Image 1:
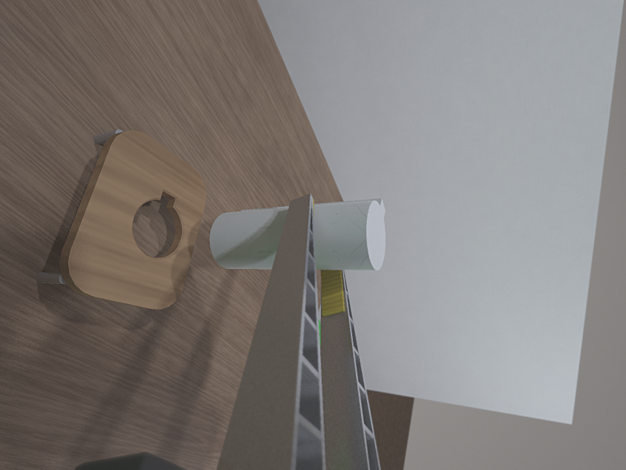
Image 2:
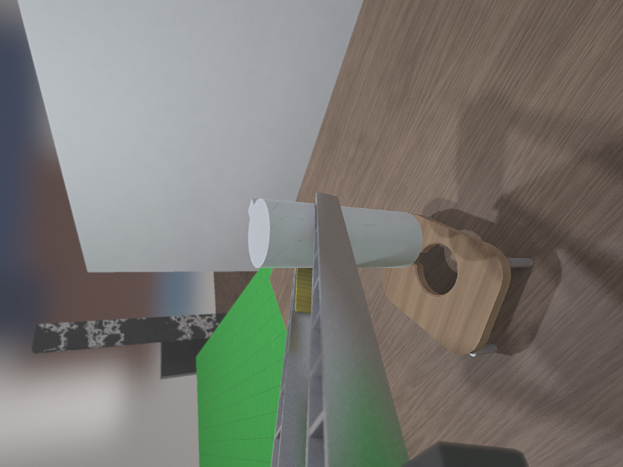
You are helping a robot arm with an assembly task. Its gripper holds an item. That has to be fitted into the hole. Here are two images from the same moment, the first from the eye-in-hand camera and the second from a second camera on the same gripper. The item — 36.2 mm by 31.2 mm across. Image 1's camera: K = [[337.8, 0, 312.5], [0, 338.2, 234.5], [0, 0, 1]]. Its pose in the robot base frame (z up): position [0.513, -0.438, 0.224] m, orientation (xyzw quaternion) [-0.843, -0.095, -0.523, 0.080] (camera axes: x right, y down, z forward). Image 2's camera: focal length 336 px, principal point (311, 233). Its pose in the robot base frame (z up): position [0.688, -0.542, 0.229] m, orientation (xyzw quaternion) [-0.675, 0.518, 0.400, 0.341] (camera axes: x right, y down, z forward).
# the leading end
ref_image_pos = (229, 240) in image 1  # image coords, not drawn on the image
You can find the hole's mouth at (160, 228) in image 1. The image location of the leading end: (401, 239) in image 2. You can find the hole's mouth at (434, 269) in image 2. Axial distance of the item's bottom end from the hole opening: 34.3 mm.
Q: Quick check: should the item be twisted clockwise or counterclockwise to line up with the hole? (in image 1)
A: counterclockwise

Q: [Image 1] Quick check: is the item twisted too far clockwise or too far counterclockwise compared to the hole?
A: clockwise

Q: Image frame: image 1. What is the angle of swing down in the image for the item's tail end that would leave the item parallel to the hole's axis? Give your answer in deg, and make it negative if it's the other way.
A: 0.0

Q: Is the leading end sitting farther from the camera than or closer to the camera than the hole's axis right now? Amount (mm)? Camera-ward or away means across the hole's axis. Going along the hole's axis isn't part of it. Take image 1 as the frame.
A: 16.7 mm farther
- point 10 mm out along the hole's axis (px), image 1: (173, 228)
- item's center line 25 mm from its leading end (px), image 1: (267, 239)
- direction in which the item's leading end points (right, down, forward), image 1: [-0.90, 0.04, 0.44]
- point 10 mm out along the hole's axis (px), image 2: (423, 269)
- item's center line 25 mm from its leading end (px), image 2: (365, 238)
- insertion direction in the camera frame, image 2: [0.89, 0.04, 0.45]
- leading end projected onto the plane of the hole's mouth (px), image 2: (445, 241)
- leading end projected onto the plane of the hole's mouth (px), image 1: (184, 242)
